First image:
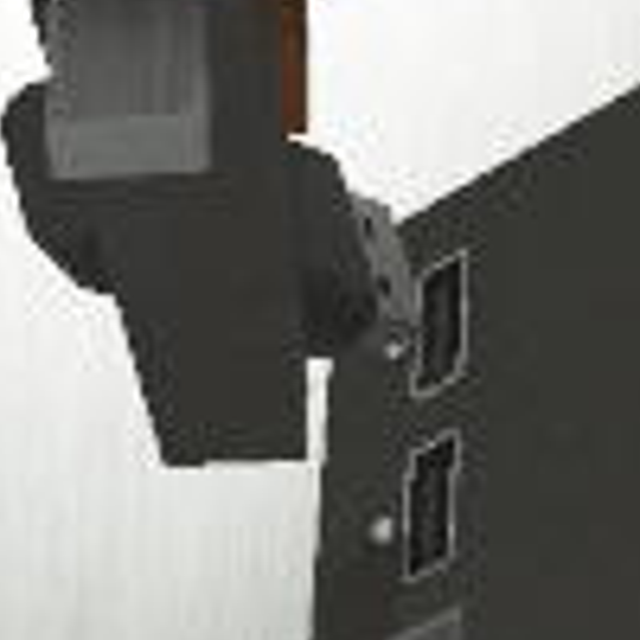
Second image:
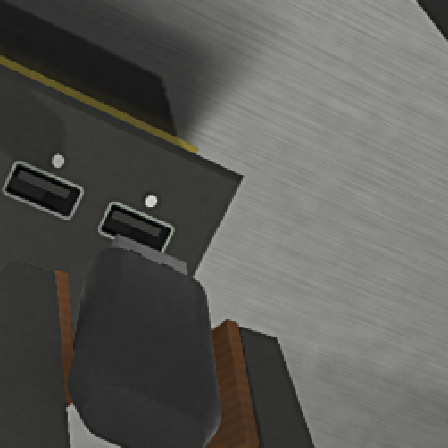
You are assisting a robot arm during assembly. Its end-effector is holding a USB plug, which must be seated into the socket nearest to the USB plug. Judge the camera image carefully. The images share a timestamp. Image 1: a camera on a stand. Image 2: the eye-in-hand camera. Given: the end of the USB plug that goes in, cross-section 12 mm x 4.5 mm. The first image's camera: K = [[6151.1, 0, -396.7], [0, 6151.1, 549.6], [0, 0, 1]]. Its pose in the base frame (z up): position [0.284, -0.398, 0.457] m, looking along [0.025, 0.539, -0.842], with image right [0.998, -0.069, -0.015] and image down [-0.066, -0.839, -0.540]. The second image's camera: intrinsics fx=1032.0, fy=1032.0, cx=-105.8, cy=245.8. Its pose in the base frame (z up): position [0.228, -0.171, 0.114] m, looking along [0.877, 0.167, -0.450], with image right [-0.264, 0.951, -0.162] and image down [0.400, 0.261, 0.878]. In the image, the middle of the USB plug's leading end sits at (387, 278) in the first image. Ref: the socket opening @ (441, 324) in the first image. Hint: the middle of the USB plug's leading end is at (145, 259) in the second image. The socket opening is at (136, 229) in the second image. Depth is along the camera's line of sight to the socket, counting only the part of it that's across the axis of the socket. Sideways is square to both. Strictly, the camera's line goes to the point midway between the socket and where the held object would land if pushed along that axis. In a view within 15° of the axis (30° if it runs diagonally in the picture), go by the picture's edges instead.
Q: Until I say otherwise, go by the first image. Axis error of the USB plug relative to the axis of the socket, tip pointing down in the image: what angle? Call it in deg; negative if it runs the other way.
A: -6

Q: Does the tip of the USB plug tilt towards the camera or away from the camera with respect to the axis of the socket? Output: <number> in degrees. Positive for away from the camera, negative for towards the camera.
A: 27

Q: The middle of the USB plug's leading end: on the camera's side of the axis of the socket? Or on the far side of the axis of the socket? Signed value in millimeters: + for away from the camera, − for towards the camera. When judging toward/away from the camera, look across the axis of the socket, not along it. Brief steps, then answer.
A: The first image: tip at (387, 278), socket at (441, 324)
The second image: tip at (145, 259), socket at (136, 229)
Let g be the gap along the axis, d the offset away from the first image's camera, and s the offset downward in the first image
s ≈ -1.0 mm
In the first image it looks 5.9 mm out along the axis: 0.83 g + 0.55 d = 5.9
In the second image it looks 3.4 mm across the axis (down is positive): -0.8 d - 0.61 s = 3.4
Solving: g = 9.4 mm, d = -3.5 mm
Answer: -3.5

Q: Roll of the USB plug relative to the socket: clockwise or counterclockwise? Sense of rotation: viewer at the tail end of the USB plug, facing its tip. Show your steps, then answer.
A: Across its tip, its midline runs from (368, 213) to (405, 343)
Matched to the socket, that would run from (373, 211) to (401, 345)
So it's rolled about 5° counterclockwise
Answer: Counterclockwise
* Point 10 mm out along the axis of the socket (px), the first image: (355, 273)
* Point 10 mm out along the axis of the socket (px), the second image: (165, 246)
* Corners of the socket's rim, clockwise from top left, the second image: (112, 203), (172, 228), (159, 255), (99, 230)
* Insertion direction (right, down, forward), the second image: [-0.24, -0.28, 0.93]
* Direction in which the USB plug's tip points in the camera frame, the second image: [0.23, -0.34, 0.91]
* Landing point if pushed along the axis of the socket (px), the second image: (119, 243)
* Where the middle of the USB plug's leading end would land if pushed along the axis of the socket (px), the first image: (466, 325)

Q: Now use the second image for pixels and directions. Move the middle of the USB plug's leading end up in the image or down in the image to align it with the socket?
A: Up

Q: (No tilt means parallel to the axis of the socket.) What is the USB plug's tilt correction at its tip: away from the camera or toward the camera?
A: The tip needs 22° toward the camera.

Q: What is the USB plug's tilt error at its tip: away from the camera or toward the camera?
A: The tip is off by 22° away from the camera.
